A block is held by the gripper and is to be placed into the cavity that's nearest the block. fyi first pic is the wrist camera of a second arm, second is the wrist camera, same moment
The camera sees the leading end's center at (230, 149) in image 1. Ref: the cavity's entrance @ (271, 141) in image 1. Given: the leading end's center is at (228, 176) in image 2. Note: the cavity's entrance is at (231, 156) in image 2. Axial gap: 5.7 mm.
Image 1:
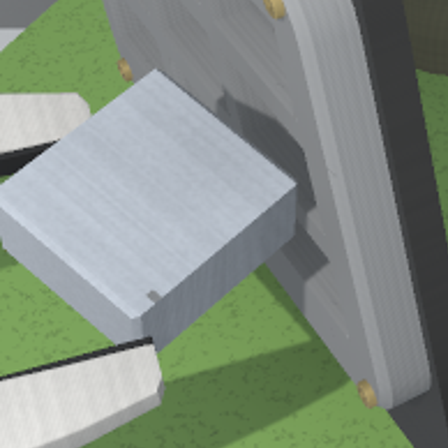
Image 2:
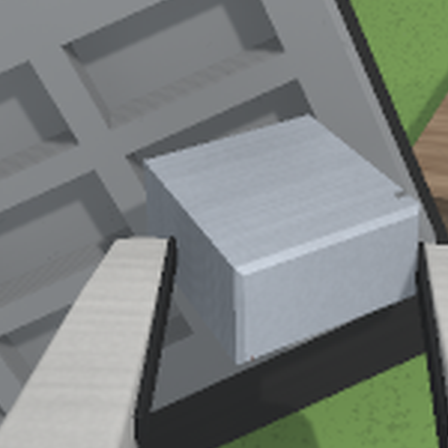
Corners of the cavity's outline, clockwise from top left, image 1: (220, 49), (303, 149), (324, 236), (243, 134)
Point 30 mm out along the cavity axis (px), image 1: (65, 227)
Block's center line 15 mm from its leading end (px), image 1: (148, 215)
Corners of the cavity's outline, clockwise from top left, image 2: (124, 155), (297, 77), (334, 156), (168, 231)
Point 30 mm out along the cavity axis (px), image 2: (261, 286)
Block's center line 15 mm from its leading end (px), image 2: (278, 227)
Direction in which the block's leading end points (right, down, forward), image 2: [-0.50, -0.29, 0.81]
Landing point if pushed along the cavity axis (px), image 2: (224, 154)
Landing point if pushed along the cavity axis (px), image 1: (268, 133)
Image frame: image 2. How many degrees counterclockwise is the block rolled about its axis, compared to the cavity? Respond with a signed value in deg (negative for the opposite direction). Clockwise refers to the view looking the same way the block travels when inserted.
-23
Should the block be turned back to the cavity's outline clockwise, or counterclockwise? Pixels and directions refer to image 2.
counterclockwise
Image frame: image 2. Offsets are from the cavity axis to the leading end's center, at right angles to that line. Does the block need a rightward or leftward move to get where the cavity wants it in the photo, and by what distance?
Rightward, 1.1 mm
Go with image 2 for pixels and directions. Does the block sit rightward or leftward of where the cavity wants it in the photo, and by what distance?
Leftward, 1.1 mm
